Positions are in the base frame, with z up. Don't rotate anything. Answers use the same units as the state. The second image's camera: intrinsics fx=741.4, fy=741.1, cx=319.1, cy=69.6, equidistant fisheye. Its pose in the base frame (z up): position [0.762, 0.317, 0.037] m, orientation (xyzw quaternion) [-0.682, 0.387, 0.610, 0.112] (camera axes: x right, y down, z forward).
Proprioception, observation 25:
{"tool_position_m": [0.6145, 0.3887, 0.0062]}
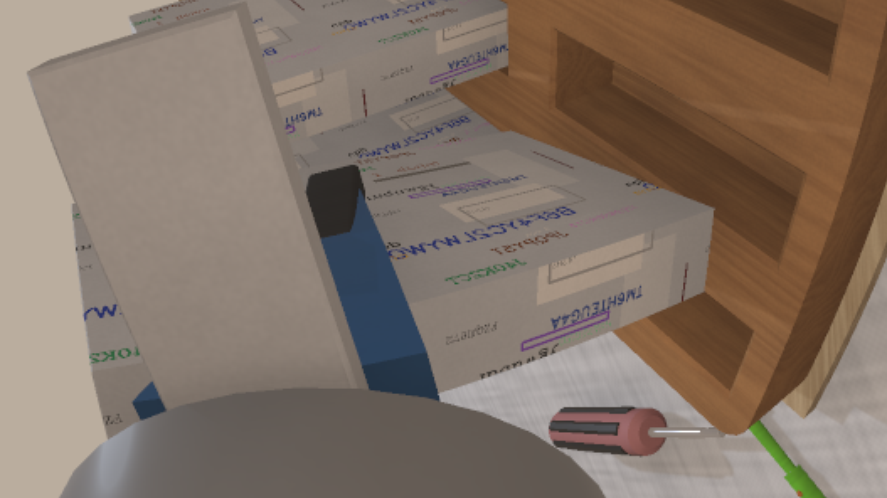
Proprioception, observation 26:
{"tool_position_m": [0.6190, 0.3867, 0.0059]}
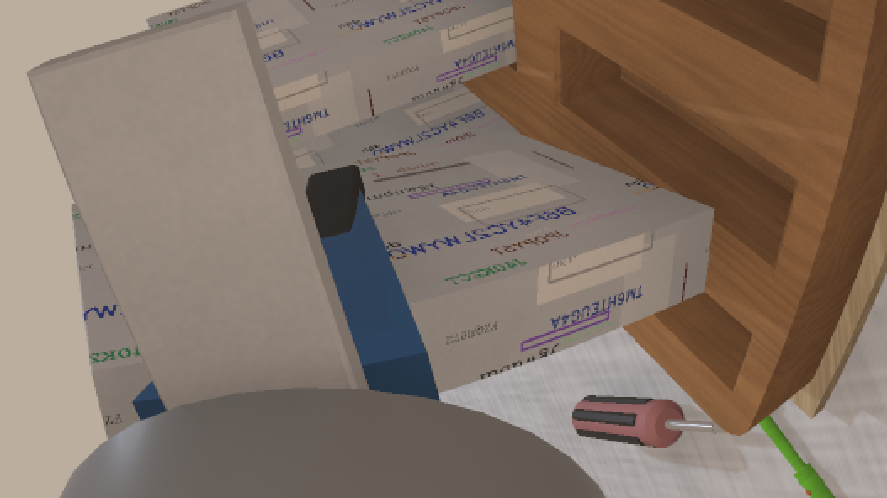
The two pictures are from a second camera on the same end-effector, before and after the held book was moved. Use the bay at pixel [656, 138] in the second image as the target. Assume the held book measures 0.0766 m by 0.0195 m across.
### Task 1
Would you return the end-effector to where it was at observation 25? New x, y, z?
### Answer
[0.6145, 0.3887, 0.0062]
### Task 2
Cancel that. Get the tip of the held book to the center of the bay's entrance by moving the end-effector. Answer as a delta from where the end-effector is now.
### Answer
[0.0177, 0.0003, -0.0131]
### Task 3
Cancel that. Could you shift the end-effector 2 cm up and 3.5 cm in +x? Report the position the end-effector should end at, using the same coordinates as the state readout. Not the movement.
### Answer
[0.6540, 0.3867, 0.0259]
